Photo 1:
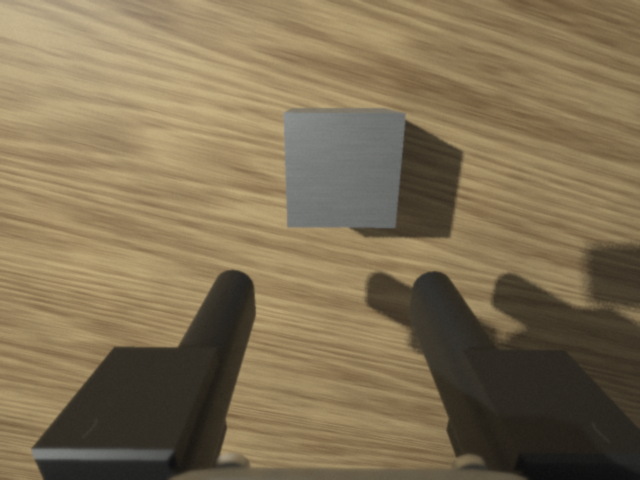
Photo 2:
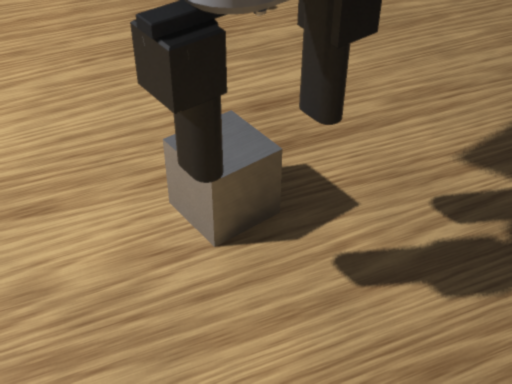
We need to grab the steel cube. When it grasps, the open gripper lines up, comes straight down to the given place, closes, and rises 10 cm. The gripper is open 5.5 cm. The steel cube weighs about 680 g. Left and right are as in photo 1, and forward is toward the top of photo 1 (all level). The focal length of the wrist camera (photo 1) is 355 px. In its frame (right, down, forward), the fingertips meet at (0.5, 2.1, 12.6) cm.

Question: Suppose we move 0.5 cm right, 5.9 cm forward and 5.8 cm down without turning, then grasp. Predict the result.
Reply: It's held firmly, and lifts cleanly.

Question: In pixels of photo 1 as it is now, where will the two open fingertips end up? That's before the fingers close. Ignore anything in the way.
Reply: (278, 113) and (403, 114)

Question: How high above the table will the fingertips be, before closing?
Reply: 1.5 cm

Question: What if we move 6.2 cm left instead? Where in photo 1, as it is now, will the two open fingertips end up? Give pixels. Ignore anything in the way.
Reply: (79, 299) and (234, 300)

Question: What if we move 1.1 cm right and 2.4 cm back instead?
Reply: (289, 353) and (434, 355)
